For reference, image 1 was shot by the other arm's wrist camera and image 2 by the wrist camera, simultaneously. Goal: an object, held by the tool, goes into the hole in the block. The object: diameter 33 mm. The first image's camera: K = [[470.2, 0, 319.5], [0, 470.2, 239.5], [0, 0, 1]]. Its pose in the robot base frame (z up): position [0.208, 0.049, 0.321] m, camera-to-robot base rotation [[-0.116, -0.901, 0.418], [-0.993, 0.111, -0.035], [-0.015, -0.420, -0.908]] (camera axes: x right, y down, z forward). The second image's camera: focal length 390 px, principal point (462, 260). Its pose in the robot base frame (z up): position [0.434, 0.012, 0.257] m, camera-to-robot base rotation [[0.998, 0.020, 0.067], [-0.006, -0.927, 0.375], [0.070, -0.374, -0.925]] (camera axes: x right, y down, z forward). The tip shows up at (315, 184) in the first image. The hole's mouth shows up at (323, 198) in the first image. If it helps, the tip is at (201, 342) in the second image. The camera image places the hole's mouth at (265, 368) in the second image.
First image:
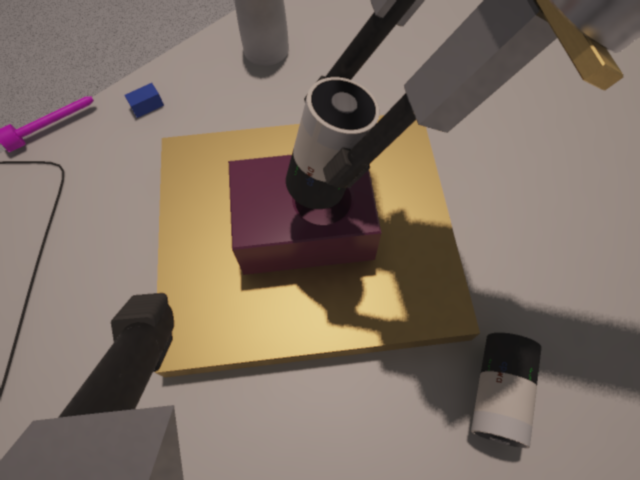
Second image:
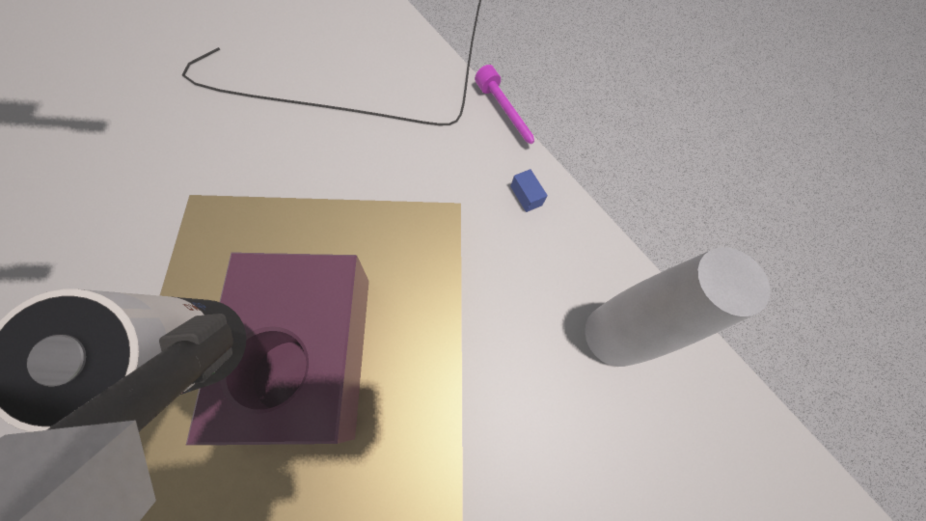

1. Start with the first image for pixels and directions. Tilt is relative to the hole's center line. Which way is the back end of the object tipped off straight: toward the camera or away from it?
The back end is tipped away from the camera.
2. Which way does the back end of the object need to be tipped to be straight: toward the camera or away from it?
The back end needs to be tipped toward the camera.
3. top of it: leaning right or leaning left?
right
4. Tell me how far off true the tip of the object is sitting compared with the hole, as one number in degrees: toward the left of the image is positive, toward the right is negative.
13°
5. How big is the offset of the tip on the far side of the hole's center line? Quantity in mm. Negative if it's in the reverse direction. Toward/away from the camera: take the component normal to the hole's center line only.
-11.6
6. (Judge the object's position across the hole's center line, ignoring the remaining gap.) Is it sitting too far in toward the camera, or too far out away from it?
Too far in toward the camera
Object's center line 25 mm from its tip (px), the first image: (325, 155)
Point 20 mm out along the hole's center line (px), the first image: (322, 181)
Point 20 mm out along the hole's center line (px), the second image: (246, 362)
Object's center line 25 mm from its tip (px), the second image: (159, 347)
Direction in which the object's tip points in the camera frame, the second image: [-0.12, 0.14, 0.98]
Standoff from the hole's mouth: 35.5 mm
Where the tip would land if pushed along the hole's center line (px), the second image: (242, 356)
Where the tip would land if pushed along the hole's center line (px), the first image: (316, 214)
